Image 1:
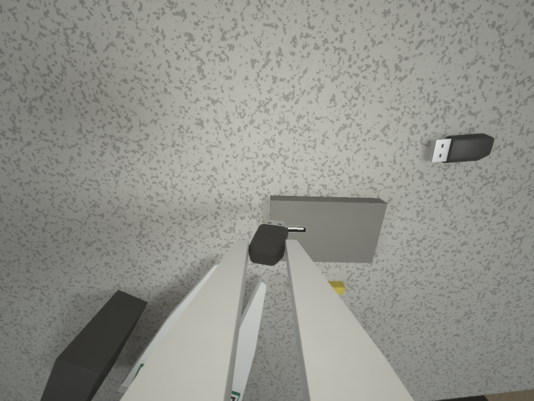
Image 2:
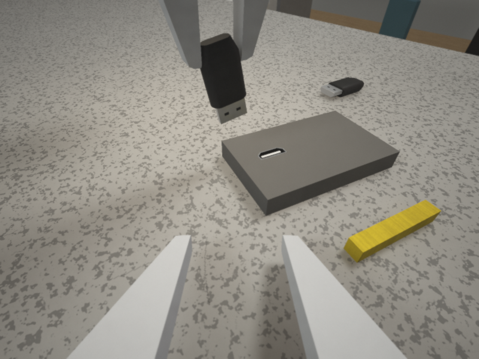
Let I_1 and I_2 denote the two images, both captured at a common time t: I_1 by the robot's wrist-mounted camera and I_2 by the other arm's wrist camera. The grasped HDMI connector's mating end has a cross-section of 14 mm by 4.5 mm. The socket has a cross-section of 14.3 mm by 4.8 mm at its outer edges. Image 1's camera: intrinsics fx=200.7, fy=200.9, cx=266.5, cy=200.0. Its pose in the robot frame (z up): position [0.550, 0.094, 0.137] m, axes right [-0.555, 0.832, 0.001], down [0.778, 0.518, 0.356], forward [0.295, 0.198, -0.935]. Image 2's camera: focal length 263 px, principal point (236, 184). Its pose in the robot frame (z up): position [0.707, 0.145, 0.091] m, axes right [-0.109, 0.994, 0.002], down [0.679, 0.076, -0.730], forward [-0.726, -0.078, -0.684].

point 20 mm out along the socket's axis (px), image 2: (275, 117)
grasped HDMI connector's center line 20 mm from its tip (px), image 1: (269, 241)
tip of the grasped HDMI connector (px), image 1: (275, 223)
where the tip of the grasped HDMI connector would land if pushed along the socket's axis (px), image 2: (232, 147)
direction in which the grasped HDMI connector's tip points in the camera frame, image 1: [0.20, -0.34, 0.92]
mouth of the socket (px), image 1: (295, 229)
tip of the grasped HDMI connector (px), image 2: (232, 116)
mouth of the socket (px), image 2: (271, 152)
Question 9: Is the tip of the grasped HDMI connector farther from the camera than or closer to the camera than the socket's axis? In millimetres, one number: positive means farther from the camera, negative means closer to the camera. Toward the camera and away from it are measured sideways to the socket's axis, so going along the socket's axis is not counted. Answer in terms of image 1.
-16
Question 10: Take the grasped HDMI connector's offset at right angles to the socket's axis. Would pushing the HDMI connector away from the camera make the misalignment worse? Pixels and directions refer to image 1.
No
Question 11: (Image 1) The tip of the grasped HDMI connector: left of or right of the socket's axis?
left
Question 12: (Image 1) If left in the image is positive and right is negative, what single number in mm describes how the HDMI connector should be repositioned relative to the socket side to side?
-12 mm
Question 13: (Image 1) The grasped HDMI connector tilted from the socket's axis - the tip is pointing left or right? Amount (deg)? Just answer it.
11.3° right
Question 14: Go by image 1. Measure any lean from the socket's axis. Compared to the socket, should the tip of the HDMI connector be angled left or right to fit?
Left.
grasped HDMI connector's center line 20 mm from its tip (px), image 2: (223, 77)
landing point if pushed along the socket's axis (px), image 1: (274, 211)
